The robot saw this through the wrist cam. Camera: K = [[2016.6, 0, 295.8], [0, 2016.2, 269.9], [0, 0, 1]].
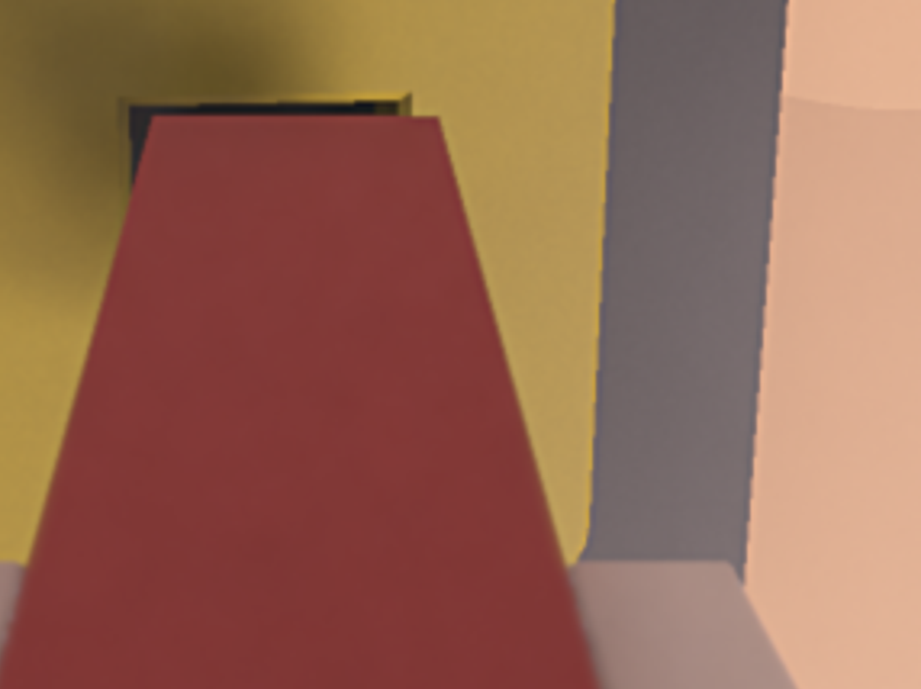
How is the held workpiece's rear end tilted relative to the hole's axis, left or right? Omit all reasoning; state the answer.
left

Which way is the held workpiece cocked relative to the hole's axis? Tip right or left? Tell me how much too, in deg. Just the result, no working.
right, 5.1°

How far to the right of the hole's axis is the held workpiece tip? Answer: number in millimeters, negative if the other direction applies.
+2

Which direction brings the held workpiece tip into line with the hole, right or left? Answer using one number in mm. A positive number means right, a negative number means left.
-2

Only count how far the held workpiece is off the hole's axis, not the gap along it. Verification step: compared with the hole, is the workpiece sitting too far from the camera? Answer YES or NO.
NO

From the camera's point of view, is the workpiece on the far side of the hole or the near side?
The near side

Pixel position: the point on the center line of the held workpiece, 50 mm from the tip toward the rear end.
(296, 481)

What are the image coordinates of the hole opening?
(266, 235)

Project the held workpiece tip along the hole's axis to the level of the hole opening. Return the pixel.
(287, 218)

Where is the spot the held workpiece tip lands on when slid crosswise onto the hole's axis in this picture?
(274, 266)

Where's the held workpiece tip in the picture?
(296, 248)

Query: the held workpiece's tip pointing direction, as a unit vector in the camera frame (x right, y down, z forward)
[0.00, -0.31, 0.95]
